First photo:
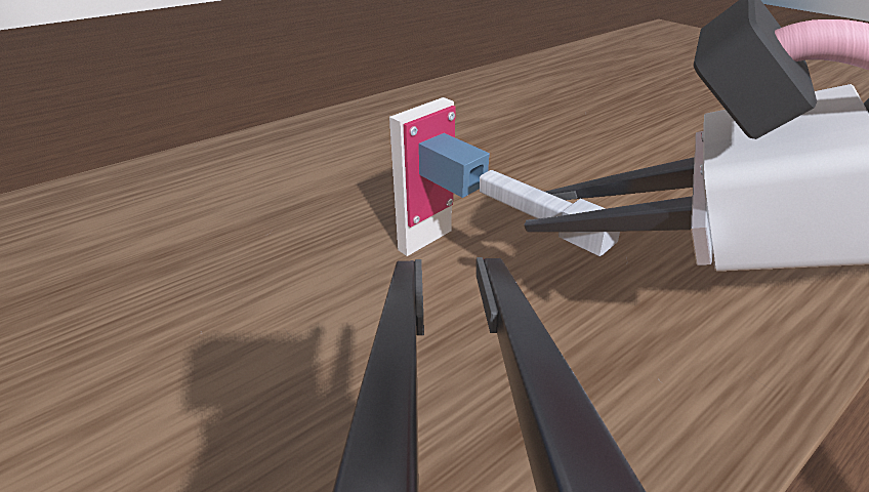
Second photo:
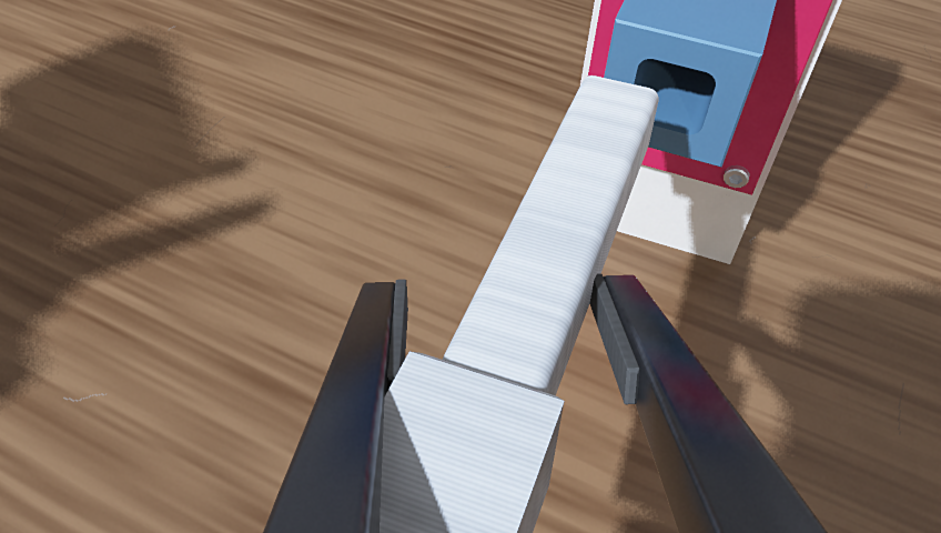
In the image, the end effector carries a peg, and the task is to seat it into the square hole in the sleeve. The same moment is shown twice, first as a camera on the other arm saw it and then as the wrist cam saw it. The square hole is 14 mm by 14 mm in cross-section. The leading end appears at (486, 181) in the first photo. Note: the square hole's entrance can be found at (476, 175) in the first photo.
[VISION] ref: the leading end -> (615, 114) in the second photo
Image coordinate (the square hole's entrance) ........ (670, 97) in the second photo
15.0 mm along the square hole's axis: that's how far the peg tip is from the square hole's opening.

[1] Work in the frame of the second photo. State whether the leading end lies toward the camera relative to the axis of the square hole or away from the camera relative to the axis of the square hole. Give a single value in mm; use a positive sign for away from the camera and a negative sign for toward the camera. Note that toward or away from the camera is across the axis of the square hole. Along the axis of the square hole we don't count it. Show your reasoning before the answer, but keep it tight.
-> The second photo: leading end at (615, 114), square hole at (670, 97)
The first photo: leading end at (486, 181), square hole at (476, 175)
Let g be the gap along the axis, d the offset away from the second photo's camera, and s the offset to the right in the second photo
s ≈ -7.7 mm
In the second photo it looks 5.2 mm out along the axis: 0.59 g + 0.81 d + 0.03 s = 5.2
In the first photo it looks 0.4 mm across the axis (down is positive): 0.86 d - 0.51 s = 0.4
Solving: g = 14.8 mm, d = -4.1 mm
=> -4.1

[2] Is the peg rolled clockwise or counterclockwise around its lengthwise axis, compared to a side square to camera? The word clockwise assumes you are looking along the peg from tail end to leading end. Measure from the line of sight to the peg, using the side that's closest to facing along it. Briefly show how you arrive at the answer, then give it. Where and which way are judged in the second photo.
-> Across its leading end, its midline runs from (579, 105) to (653, 123)
Square to the camera, that would run from (580, 100) to (651, 129)
So it's rolled about 11° counterclockwise
=> counterclockwise

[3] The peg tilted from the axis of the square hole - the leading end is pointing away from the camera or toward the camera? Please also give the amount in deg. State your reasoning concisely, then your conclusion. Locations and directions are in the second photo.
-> If it were straight, the peg would be seen about 38° from end-on
It's seen about 36° from end-on
Its tail end leans 38 - 36 = 2° toward the camera, so its leading end points away from the camera
=> away, 2 deg

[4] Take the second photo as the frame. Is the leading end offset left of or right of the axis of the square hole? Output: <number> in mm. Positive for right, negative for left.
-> -7.7
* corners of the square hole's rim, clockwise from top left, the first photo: (469, 170), (483, 163), (482, 181), (468, 188)
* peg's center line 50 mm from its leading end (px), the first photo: (548, 208)
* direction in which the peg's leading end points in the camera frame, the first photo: [-0.68, -0.42, 0.60]
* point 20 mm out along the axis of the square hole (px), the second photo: (645, 166)
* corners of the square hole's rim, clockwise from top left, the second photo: (640, 55), (719, 75), (699, 137), (625, 118)
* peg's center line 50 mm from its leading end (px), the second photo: (521, 330)
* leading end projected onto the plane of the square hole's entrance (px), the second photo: (636, 65)
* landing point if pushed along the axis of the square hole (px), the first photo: (469, 173)

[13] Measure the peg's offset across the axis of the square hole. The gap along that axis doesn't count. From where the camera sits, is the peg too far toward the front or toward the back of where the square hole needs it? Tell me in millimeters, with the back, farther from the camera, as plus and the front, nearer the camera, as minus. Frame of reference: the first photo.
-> -8.7 mm

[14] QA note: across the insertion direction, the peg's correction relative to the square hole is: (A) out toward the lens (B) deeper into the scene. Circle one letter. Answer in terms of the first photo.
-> B
